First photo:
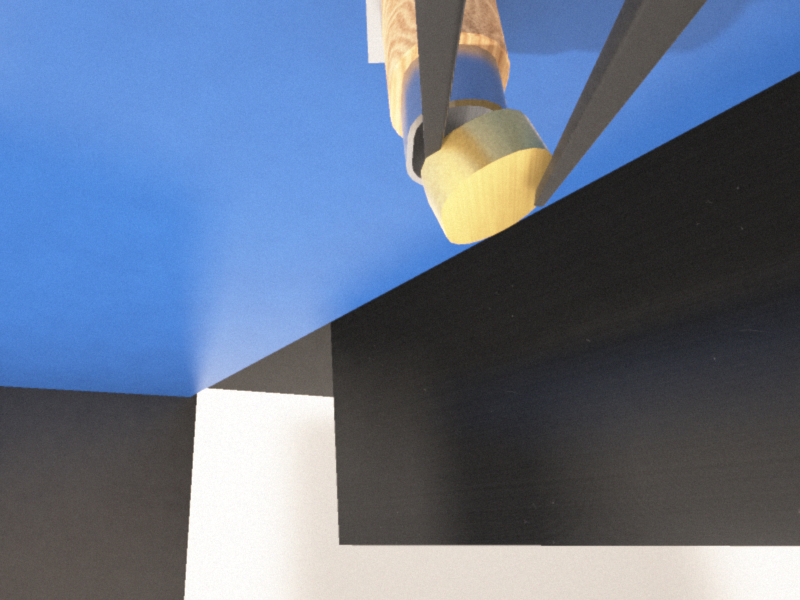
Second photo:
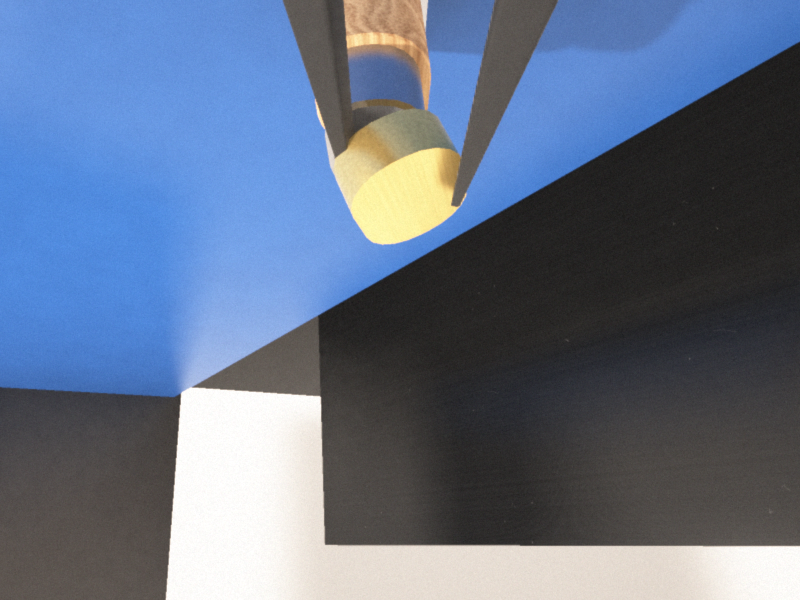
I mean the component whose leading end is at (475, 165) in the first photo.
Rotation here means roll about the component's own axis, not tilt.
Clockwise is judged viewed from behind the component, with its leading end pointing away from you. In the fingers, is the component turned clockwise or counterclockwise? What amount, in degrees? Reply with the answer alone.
Counterclockwise, 14°

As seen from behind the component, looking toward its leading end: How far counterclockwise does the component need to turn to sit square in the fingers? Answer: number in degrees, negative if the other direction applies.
-14

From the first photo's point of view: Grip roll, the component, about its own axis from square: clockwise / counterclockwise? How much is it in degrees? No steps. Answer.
Counterclockwise, 14°

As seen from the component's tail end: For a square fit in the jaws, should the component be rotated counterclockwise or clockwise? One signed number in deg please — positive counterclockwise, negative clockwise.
-14
